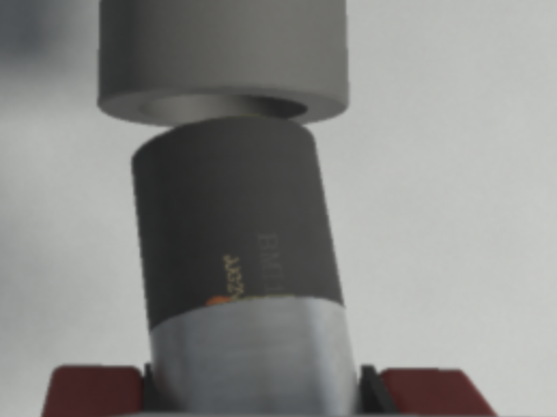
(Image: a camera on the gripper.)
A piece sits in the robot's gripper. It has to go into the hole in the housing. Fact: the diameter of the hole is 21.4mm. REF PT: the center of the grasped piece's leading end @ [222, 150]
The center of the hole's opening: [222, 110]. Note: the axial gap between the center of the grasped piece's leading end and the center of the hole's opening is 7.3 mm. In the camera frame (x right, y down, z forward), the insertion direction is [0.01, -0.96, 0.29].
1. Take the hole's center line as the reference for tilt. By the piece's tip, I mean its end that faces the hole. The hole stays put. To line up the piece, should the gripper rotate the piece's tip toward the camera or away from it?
Rotate the tip 12.6° toward the camera.
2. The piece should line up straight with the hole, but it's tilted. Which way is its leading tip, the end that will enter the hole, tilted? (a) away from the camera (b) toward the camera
a
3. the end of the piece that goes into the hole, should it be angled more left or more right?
right
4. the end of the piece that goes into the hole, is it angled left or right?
left
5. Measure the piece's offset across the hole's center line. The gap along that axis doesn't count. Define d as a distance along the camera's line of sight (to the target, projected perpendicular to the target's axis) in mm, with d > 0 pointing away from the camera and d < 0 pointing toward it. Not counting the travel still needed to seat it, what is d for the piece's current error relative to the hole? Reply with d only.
-15
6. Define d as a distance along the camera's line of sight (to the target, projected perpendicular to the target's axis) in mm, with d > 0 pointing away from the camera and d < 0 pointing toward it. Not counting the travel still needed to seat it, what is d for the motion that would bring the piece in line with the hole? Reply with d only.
15
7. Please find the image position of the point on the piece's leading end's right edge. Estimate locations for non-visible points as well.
[314, 139]
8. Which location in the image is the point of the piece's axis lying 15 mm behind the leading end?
[240, 280]
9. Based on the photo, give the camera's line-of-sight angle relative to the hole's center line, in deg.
79.9
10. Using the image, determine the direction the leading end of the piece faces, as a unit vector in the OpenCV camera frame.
[-0.11, -0.86, 0.49]
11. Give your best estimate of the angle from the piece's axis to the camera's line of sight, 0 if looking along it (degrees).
69.2
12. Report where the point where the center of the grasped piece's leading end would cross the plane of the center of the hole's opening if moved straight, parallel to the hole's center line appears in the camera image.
[222, 86]
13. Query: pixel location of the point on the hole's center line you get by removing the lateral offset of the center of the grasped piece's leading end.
[223, 168]
